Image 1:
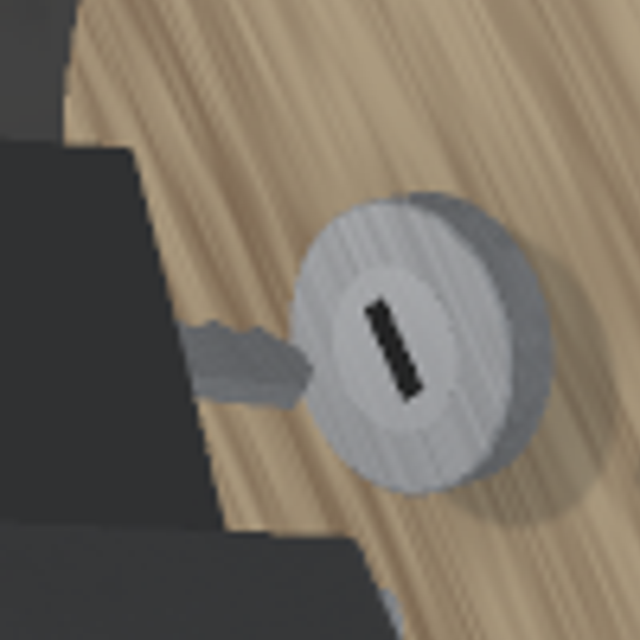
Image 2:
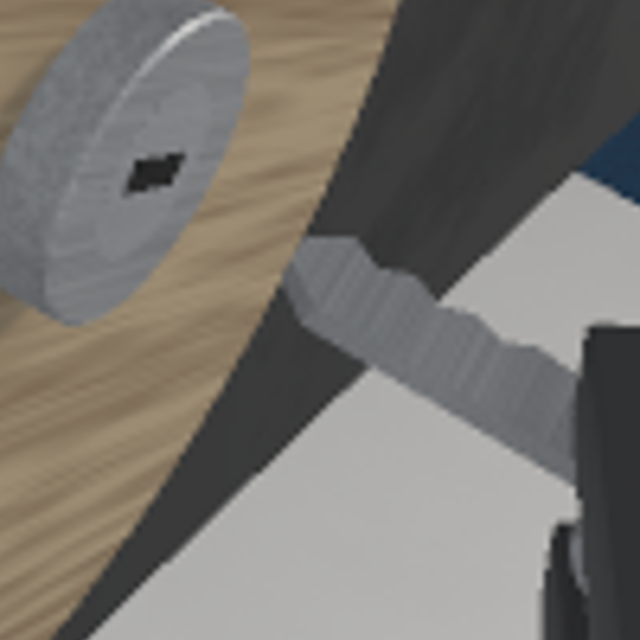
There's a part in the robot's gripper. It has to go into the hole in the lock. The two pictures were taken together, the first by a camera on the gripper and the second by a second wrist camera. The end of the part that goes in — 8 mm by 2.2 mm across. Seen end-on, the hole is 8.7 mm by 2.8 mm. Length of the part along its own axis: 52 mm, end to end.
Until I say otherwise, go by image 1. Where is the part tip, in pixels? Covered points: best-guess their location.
[300, 369]
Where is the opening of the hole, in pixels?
[394, 349]
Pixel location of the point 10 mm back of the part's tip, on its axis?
[210, 358]
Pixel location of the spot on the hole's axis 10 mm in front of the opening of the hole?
[312, 369]
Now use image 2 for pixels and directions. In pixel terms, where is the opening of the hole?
[154, 172]
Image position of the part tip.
[292, 257]
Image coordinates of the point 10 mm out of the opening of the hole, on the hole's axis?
[272, 238]
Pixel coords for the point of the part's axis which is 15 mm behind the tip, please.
[477, 368]
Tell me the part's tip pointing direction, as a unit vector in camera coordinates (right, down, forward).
[-0.86, -0.51, -0.08]
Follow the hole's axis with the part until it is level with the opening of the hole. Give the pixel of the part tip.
[152, 180]
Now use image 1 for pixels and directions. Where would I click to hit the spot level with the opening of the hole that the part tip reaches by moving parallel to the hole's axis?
[398, 344]
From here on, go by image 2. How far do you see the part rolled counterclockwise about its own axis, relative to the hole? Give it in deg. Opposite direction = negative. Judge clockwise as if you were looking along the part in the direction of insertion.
27
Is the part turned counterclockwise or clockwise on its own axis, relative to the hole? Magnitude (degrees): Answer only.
27° counterclockwise
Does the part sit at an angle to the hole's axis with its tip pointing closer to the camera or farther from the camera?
closer
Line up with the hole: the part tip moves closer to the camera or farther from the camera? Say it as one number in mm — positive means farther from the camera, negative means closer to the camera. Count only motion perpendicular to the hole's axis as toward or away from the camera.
0
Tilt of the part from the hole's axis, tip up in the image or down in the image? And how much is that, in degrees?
2° up
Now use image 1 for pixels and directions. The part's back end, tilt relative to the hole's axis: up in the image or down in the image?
up
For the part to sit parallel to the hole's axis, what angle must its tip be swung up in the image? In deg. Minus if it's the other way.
14
